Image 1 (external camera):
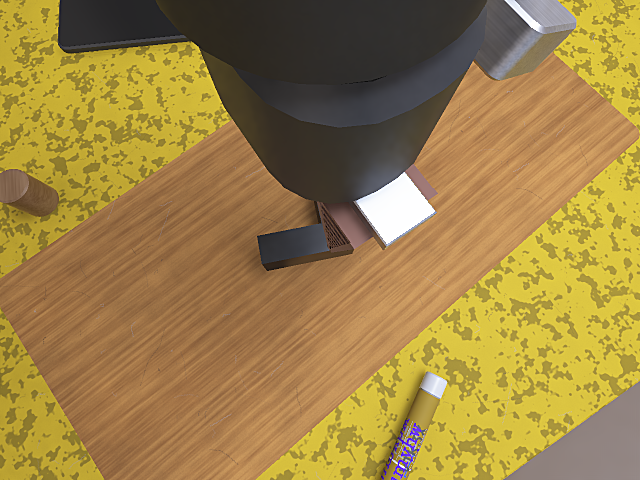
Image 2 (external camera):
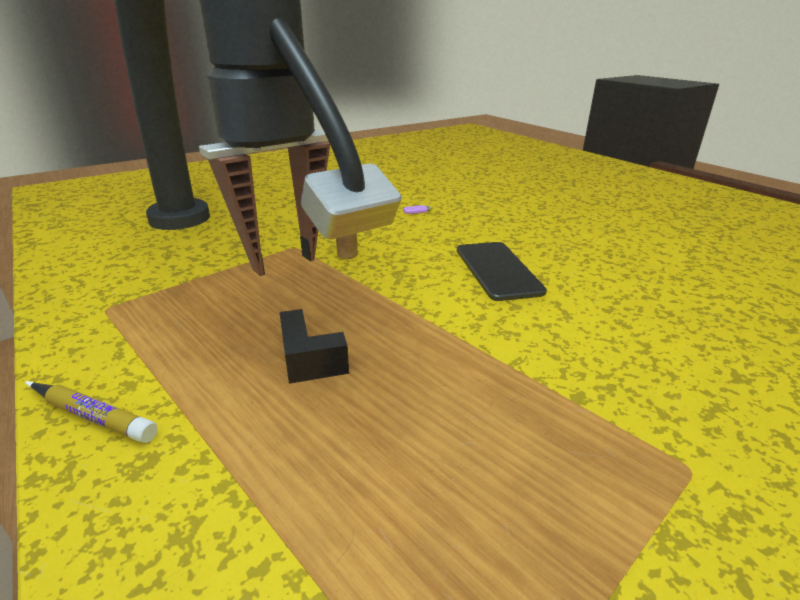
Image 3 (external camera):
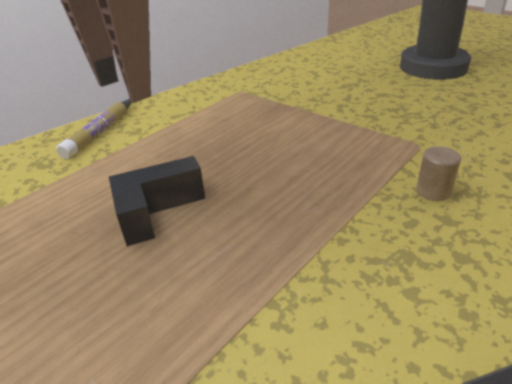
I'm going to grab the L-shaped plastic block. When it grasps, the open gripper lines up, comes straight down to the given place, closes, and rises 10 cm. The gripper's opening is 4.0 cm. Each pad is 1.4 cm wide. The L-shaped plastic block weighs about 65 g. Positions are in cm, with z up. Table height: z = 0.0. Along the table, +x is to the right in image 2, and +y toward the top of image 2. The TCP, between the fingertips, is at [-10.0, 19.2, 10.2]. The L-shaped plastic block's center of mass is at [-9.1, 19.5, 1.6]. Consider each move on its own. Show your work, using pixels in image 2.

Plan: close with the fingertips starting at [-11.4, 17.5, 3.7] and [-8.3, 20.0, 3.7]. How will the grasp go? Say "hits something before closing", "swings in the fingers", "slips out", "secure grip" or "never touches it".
Open fingertips: [273, 340] and [313, 325]
Their height above the table: 3.7 cm
Way in: clear.
Between the pads: nothing. They close 0.6 cm short of it.
Answer: never touches it

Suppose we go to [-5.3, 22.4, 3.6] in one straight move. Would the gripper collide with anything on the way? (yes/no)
Path of the gripper's tip: [284, 265] to [348, 312]
Height above the table: 10.2 cm to 3.6 cm
Nothing is in the way.
Answer: no

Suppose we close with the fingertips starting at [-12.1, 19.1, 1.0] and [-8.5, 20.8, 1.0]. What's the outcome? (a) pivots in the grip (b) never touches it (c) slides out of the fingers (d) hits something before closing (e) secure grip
Open fingertips: [272, 354] and [314, 344]
Their height above the table: 1.0 cm
Way in: clear.
The fingers overlap it by 2.1 cm from their tips.
Width at the pads: 2.3 cm
Once gripped, the pads press on it about 5° from head-on.
Weight: about 65 g
Center of mass: [305, 347], 1.1 cm horizontally from the middle of where it's gripped
The pads can hold that.
Answer: e

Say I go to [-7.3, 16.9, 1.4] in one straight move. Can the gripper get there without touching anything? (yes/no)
Path of the gripper's tip: [284, 265] to [321, 366]
Height above the table: 10.2 cm to 1.4 cm
After 7.7 cm, a finger hits the L-shaped plastic block at [290, 352].
Answer: no

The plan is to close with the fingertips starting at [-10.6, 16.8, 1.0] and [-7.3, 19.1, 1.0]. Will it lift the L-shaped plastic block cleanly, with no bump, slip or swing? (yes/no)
Open fingertips: [284, 370] and [324, 355]
Their height above the table: 1.0 cm
Way in: a finger hits the L-shaped plastic block at [327, 339].
Answer: no

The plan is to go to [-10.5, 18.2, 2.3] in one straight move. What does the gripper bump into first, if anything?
Path of the gripper's tip: [284, 265] to [287, 349]
Height above the table: 10.2 cm to 2.3 cm
After 7.1 cm, a finger hits the L-shaped plastic block at [304, 329].
Answer: The L-shaped plastic block
